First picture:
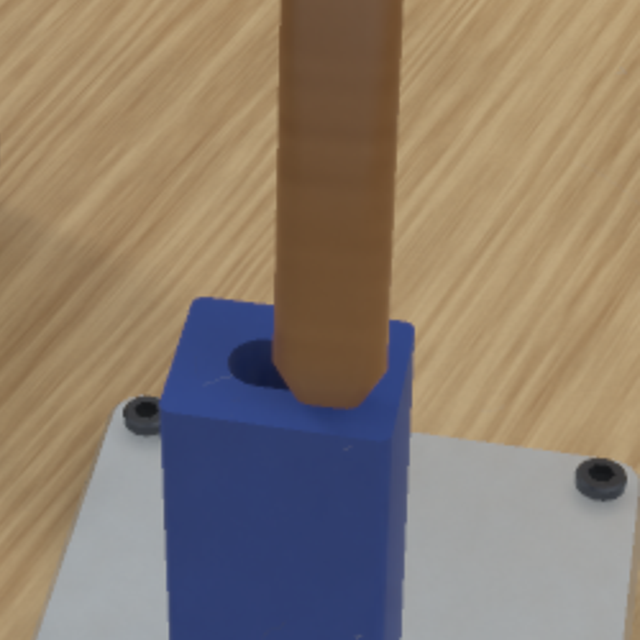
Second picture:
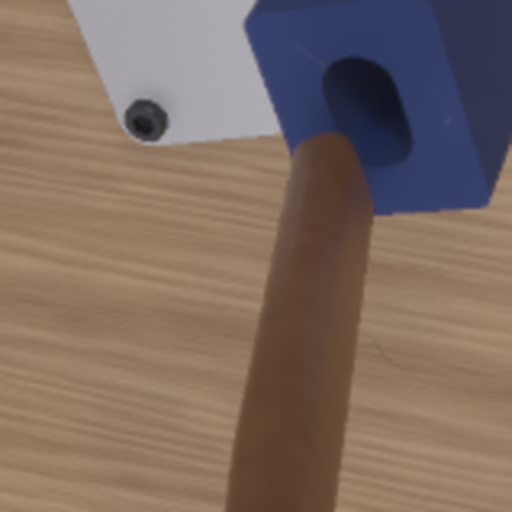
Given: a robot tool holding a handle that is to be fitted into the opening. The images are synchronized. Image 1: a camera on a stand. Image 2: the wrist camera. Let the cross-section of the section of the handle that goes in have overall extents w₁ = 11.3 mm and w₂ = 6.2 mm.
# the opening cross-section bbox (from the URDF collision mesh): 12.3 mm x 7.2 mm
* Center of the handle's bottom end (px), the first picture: (328, 397)
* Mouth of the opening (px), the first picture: (288, 366)
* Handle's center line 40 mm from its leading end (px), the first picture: (340, 26)
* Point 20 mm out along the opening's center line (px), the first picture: (288, 213)
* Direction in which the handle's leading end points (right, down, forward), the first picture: [0.06, 0.90, 0.44]
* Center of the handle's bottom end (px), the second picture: (337, 162)
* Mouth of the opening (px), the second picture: (367, 113)
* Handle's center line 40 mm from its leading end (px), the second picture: (289, 446)
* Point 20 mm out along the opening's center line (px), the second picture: (302, 247)
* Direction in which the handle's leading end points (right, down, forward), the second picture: [0.14, -0.54, 0.83]
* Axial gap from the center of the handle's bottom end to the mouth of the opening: 1 mm
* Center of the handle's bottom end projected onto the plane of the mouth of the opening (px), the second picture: (338, 159)
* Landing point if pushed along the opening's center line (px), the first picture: (328, 401)

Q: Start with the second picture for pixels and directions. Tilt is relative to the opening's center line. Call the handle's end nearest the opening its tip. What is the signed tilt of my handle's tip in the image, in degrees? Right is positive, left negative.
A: -8.9°

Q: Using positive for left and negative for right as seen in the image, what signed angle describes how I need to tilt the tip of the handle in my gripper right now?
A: -8.9°

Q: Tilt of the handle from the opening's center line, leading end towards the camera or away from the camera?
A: Away

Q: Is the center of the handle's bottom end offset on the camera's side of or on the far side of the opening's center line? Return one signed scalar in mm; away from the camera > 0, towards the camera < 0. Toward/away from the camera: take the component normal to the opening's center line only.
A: 7
